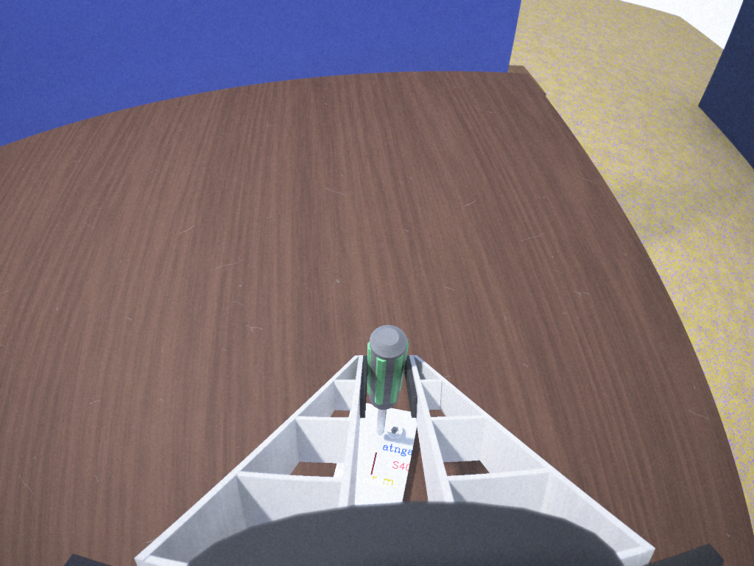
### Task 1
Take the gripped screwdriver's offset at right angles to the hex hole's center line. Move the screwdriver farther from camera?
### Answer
Yes
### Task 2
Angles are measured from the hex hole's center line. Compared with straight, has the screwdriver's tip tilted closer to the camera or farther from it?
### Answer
Closer to the camera.
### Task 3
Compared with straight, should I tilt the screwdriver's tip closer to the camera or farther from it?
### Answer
Farther from the camera.
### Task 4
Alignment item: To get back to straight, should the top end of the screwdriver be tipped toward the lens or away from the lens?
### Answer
The top end should be tipped 2° toward the lens.
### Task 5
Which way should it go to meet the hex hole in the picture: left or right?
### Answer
Right
